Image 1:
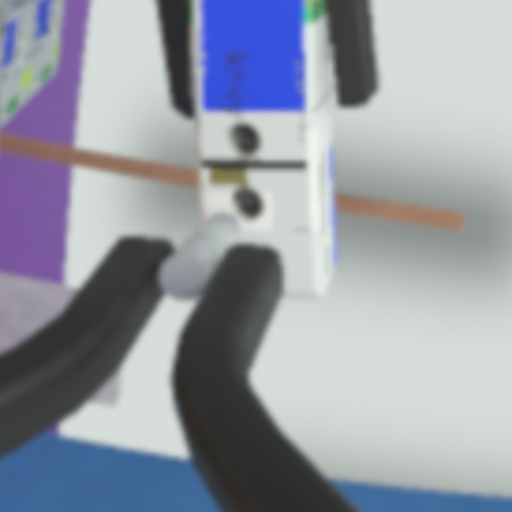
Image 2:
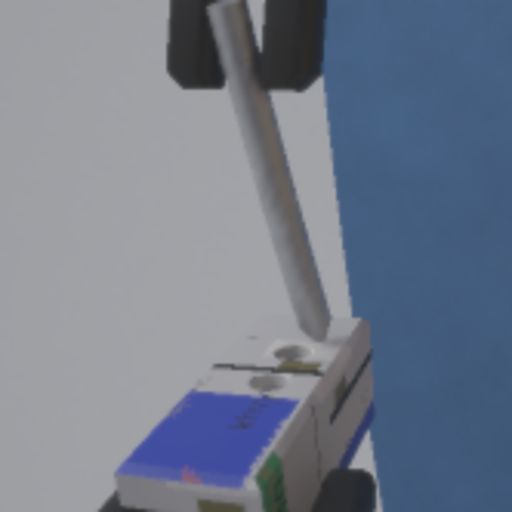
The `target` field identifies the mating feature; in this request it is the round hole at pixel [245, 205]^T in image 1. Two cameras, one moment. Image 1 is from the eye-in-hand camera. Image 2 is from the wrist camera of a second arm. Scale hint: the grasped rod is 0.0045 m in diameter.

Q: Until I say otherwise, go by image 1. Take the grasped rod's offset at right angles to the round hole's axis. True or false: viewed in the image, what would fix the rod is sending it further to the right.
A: True
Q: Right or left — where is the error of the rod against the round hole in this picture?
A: Left
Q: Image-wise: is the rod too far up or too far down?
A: Too far down
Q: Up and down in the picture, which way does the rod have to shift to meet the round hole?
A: Up
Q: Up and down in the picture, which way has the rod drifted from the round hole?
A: Down
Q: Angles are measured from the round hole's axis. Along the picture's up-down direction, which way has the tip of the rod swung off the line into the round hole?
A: Downward
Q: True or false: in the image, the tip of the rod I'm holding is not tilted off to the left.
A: False
